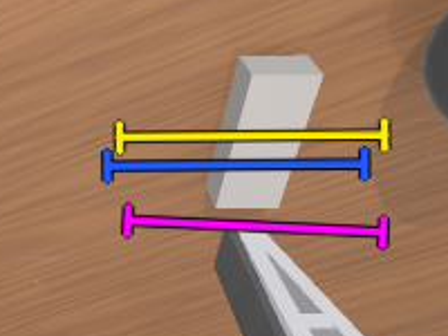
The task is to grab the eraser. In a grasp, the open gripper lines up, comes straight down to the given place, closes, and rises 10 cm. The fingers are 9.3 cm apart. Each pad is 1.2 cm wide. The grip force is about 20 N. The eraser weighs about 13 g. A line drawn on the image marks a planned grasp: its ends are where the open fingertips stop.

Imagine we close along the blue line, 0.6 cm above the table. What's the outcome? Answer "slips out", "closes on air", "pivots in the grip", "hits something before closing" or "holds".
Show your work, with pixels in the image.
Open fingertips: (107, 166) and (364, 163)
Way in: clear.
The fingers overlap it by 0.7 cm from their tips.
Width at the pads: 2.3 cm
Once gripped, the pads press on it head-on.
Weight: about 13 g
Center of mass: (259, 135), 1.4 cm horizontally from the middle of where it's gripped
The pads can hold that.
Answer: holds
